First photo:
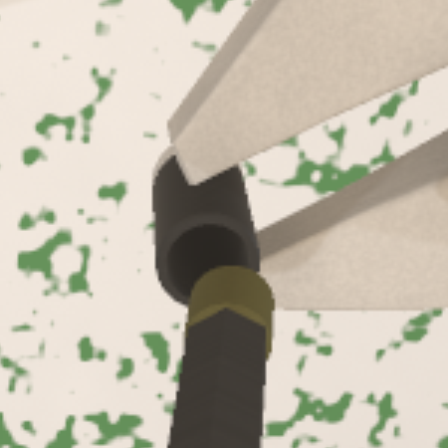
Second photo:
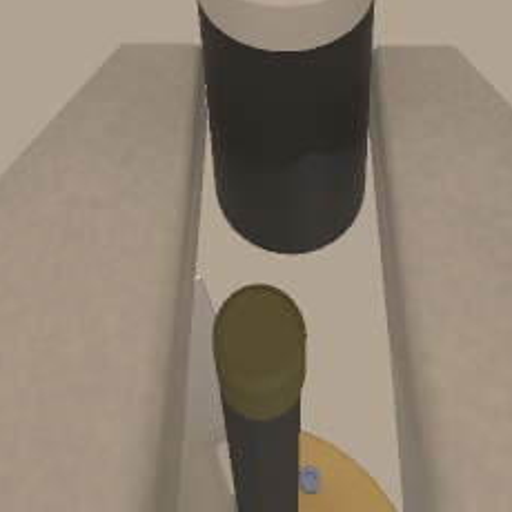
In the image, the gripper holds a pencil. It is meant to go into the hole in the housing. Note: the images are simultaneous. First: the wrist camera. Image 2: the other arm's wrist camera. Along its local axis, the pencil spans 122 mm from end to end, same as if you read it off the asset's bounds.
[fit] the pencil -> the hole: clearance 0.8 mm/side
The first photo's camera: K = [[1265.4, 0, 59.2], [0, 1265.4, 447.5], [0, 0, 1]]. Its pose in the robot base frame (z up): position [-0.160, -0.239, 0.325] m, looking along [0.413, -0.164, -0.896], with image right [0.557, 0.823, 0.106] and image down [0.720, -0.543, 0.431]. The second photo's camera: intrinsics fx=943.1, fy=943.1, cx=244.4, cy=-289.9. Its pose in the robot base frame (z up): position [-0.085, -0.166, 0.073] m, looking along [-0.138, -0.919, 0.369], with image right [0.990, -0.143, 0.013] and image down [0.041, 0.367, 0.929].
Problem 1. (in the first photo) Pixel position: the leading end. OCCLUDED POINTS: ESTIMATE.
(232, 300)

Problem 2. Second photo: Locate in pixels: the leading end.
(259, 333)

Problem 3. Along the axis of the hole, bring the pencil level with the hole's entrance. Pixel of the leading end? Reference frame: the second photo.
(251, 215)

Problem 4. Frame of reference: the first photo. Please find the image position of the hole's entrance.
(208, 263)

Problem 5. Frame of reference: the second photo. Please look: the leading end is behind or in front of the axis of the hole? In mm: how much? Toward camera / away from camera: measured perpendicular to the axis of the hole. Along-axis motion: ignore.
3 mm in front

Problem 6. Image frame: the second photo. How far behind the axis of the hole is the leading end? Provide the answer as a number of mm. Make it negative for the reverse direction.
-3

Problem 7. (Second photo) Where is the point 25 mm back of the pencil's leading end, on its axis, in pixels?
(263, 402)

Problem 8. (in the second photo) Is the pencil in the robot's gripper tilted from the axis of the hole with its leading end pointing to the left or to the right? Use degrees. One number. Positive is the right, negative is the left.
0

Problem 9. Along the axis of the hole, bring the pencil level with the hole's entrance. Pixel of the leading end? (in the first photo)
(220, 231)

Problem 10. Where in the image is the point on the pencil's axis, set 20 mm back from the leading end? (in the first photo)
(223, 380)

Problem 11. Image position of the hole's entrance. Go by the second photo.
(289, 180)

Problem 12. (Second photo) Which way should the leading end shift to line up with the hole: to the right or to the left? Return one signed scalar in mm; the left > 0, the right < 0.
-4

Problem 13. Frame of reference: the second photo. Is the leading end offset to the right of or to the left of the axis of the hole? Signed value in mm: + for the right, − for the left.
-4

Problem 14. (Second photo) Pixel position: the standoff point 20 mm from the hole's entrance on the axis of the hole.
(292, 283)

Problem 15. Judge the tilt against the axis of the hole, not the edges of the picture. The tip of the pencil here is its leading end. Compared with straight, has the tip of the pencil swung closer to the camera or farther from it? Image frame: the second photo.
closer

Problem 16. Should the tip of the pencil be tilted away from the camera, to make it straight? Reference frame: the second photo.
Yes

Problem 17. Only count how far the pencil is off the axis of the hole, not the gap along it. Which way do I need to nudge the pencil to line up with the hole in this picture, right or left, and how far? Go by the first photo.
Left, 2 mm

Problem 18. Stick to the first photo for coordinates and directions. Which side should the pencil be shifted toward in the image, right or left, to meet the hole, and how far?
Left, 2 mm

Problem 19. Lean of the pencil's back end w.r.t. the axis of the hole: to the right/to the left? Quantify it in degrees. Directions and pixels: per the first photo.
7° left
